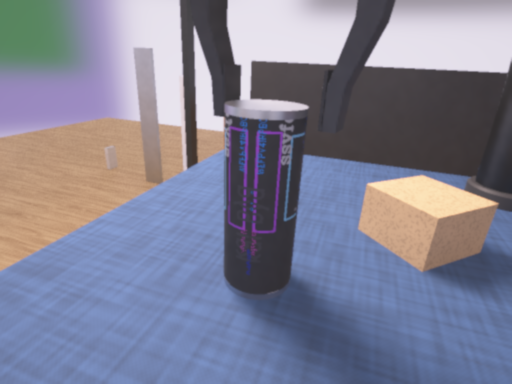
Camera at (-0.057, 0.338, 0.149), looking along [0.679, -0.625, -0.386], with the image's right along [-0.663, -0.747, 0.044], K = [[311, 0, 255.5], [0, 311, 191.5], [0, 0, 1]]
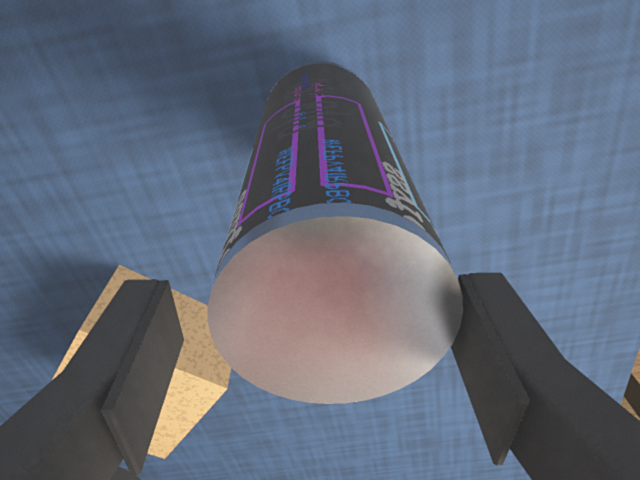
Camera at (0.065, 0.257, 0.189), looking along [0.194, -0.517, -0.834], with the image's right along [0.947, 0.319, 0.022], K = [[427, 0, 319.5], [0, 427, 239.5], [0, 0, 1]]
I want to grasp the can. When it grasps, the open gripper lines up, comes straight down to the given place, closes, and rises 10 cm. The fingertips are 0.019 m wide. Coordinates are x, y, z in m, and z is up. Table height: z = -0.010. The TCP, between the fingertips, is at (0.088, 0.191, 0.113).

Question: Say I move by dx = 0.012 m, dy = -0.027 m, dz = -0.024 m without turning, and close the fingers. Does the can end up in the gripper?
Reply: No

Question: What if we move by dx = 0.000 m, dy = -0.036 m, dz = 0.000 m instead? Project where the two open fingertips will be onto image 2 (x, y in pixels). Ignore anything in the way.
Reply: (158, 400) and (390, 395)

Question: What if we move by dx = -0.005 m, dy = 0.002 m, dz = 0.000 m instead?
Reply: (154, 298) and (435, 292)
